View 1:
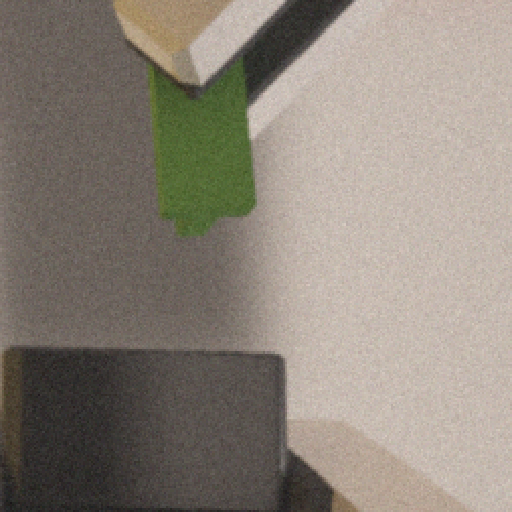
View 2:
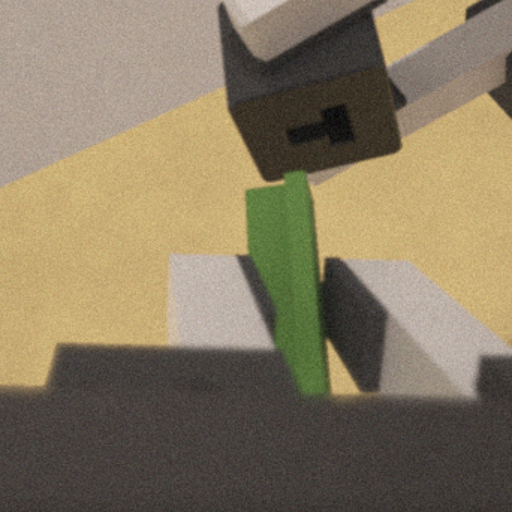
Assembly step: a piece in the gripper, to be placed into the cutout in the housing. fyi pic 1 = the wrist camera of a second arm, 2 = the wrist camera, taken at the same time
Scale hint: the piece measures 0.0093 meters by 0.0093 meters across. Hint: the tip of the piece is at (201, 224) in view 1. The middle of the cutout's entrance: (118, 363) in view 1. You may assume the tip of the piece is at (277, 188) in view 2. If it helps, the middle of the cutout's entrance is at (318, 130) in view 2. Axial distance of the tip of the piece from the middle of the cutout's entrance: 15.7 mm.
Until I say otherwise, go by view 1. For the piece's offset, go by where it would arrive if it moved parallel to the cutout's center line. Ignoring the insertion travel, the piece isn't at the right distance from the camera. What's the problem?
It's too far from the camera.
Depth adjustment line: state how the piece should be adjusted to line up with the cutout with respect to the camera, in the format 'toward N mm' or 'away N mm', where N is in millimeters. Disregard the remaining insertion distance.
toward 8.5 mm
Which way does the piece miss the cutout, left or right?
right
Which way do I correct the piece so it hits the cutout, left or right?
left
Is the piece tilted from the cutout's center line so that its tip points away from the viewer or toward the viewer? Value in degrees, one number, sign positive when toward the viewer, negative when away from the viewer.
3
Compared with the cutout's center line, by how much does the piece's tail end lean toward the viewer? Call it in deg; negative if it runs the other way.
-3
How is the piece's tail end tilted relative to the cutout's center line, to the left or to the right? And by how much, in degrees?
4 degrees left
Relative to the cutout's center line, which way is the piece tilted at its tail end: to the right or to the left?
left
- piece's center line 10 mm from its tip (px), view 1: (193, 134)
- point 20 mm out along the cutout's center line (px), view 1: (119, 164)
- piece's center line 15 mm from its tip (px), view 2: (284, 283)
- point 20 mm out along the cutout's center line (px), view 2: (337, 236)
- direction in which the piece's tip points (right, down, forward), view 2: [0.01, -0.90, 0.44]
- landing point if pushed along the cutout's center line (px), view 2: (266, 105)
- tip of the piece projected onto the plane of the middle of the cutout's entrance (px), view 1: (202, 372)
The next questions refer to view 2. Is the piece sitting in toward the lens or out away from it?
in
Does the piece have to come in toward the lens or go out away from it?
out
